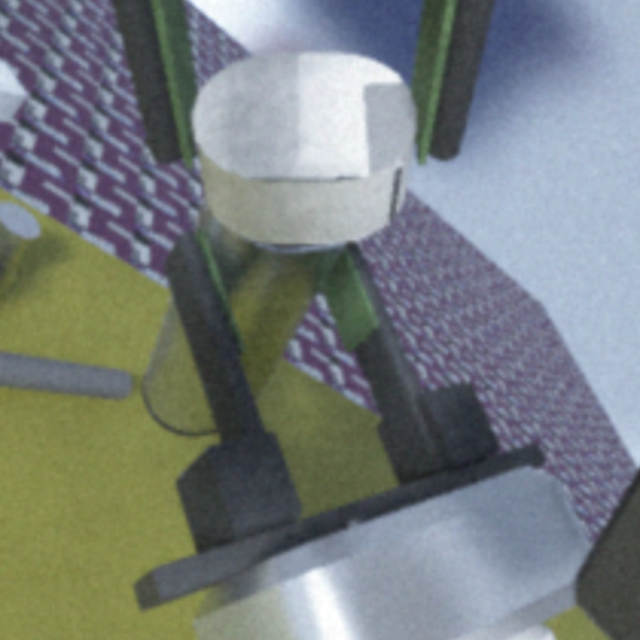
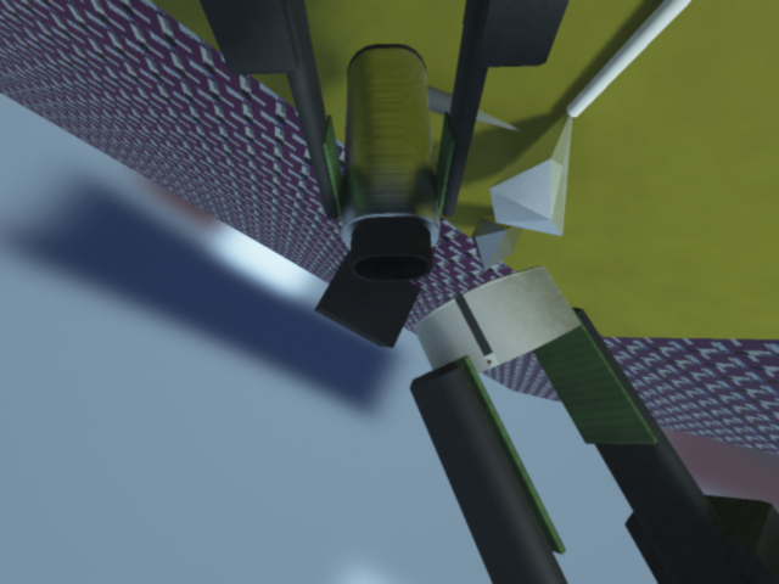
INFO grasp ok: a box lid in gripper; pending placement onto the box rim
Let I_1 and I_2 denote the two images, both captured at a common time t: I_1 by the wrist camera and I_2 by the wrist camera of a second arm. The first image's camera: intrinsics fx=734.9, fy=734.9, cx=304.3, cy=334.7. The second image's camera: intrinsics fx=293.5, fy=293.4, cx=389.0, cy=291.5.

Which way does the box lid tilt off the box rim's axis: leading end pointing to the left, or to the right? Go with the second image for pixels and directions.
Left

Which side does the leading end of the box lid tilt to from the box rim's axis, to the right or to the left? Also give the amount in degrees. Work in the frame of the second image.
21 degrees left

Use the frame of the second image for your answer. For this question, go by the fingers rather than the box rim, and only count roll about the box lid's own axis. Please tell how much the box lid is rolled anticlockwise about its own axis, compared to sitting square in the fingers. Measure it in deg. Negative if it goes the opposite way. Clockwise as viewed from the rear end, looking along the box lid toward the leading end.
0

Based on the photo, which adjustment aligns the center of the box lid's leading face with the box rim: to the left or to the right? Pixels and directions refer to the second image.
Left

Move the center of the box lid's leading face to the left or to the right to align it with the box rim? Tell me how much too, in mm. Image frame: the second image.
24 mm left

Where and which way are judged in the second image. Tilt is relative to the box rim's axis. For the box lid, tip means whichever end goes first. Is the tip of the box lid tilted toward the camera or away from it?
toward

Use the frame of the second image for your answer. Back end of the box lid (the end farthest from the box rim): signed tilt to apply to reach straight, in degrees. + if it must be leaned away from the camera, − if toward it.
-5°

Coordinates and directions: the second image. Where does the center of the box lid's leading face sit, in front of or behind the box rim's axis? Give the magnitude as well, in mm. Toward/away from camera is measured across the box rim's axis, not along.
24 mm in front

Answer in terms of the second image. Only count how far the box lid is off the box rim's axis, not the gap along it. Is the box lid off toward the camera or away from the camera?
toward the camera

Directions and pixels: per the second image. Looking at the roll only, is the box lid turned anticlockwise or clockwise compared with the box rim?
Clockwise

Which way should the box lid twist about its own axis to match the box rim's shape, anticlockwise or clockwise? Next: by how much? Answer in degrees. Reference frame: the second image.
25 degrees anticlockwise

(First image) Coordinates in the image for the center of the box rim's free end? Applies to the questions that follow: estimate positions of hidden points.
(302, 162)

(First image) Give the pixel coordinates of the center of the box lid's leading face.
(305, 179)

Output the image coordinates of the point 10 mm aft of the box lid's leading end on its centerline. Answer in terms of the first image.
(305, 135)

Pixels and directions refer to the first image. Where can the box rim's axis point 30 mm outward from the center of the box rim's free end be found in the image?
(354, 44)

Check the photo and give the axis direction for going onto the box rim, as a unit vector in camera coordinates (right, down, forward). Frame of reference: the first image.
[-0.34, 0.59, 0.73]

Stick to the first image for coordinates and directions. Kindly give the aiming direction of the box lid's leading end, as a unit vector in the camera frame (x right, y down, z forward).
[0.01, 0.52, 0.85]

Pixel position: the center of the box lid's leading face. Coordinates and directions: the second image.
(477, 299)

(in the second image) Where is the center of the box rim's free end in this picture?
(391, 269)

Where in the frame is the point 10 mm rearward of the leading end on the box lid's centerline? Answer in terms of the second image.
(497, 336)

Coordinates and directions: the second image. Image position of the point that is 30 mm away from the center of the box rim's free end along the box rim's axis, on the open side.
(393, 354)

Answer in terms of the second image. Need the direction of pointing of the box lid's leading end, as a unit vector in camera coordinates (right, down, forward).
[-0.39, -0.87, 0.29]

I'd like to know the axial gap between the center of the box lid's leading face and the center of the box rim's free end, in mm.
21

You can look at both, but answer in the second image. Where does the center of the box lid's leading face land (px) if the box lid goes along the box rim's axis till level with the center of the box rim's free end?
(468, 226)

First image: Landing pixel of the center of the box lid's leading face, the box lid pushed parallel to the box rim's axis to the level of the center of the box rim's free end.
(268, 259)

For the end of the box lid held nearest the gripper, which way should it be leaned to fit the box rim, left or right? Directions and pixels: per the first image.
right
